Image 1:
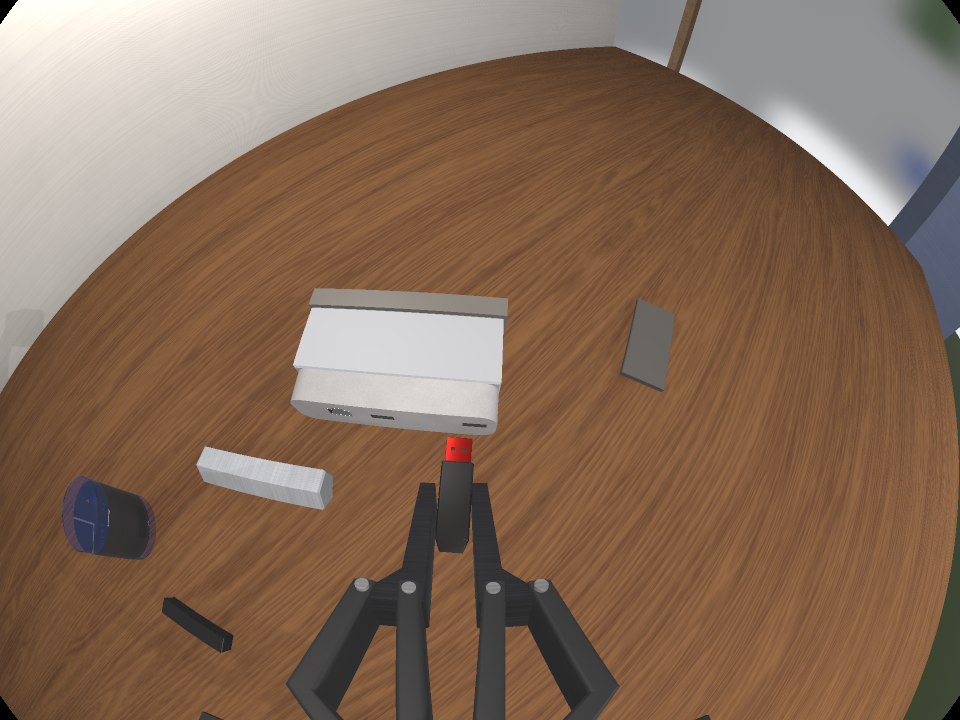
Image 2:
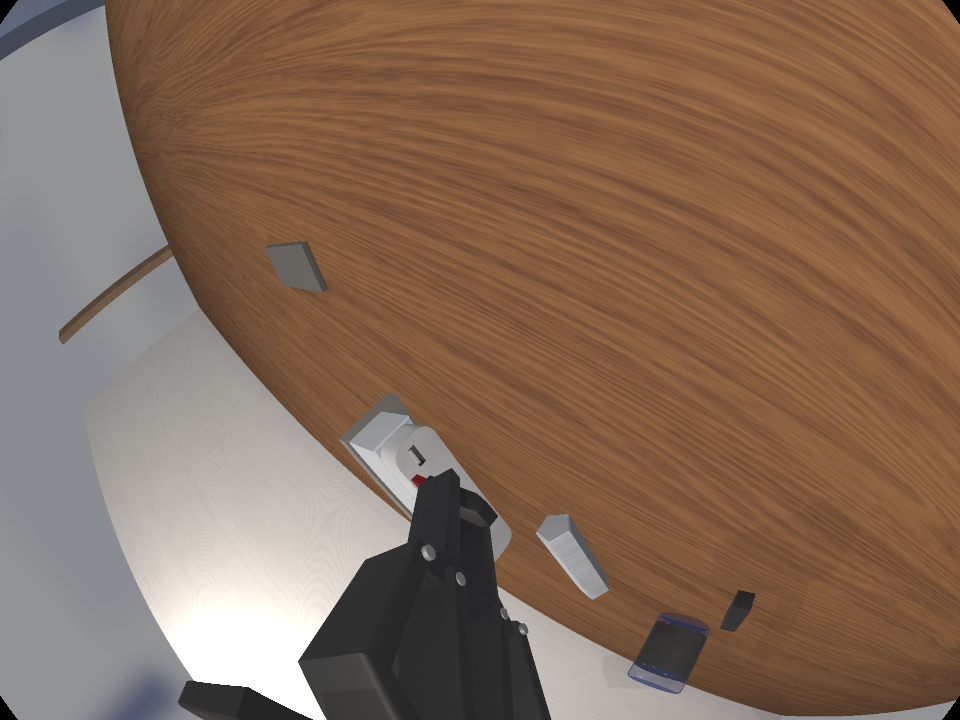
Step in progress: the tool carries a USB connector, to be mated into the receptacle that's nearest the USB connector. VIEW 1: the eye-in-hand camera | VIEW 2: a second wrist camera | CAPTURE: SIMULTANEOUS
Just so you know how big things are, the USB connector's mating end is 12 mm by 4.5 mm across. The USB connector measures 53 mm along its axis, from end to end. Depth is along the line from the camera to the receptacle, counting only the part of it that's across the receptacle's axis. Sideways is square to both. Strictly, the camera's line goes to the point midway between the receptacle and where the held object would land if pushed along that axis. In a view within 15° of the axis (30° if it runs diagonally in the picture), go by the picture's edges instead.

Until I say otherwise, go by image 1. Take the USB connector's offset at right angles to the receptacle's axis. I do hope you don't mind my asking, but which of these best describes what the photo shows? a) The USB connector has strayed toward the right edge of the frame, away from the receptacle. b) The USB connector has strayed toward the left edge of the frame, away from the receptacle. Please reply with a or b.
b
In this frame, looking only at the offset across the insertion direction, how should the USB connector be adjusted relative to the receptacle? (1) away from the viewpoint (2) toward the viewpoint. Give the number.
1
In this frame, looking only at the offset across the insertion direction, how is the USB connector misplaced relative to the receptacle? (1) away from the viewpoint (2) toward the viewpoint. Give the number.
2
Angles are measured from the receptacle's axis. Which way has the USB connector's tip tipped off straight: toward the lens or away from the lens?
Away from the lens, by 2°.
